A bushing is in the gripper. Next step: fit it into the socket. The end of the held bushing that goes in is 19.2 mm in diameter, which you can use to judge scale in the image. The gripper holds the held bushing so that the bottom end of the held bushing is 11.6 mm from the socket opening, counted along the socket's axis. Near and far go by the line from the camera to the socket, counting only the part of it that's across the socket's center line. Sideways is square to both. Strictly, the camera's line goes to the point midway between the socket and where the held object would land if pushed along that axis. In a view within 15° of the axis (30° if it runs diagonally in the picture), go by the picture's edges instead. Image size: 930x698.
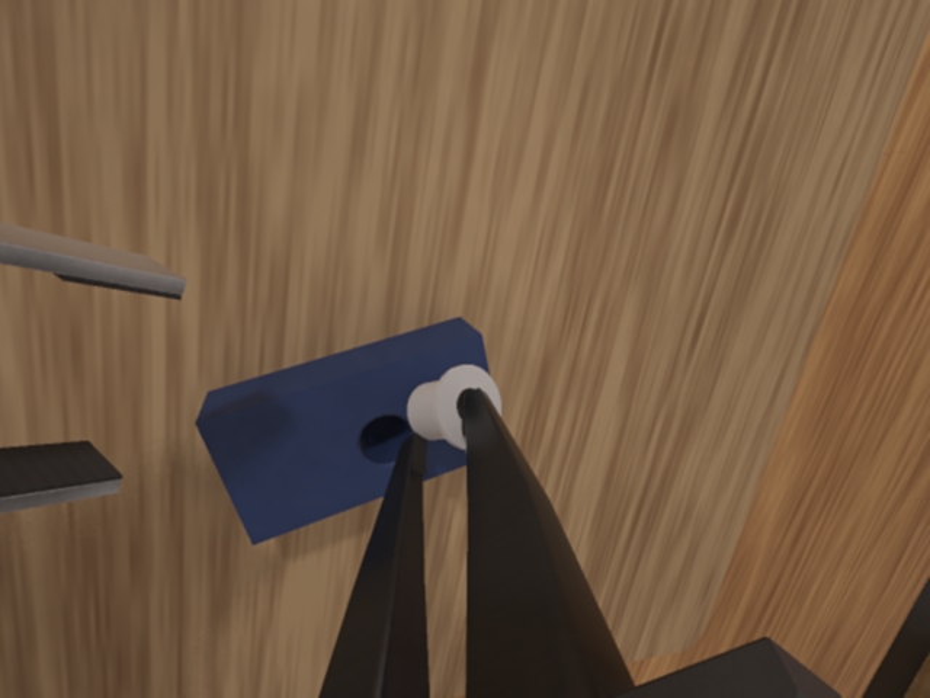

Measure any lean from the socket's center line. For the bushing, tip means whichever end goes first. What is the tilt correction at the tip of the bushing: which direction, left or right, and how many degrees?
Right, 30.2°

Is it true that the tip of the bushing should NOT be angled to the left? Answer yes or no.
yes

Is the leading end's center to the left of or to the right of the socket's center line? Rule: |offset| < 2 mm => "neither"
Right

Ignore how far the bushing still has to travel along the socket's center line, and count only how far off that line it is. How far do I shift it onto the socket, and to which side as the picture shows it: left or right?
18.3 mm to the left

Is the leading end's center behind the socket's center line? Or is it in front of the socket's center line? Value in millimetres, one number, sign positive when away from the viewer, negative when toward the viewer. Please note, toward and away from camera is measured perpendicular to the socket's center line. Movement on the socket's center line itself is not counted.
-9.7

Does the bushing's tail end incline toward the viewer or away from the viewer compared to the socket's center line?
Toward

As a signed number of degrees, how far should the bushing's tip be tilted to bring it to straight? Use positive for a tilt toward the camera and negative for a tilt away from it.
+16.2°

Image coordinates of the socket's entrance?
x=387, y=441

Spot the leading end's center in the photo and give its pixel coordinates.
x=431, y=411

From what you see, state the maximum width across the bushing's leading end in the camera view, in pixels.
57

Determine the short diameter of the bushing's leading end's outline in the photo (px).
46

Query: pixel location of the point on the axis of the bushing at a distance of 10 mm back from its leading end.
x=449, y=409

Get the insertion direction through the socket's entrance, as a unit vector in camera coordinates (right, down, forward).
[-0.32, -0.31, 0.90]

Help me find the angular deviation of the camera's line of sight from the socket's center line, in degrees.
30.4

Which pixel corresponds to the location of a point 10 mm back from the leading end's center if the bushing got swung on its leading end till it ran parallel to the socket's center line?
x=439, y=424

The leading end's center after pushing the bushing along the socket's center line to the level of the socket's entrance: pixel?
x=423, y=397
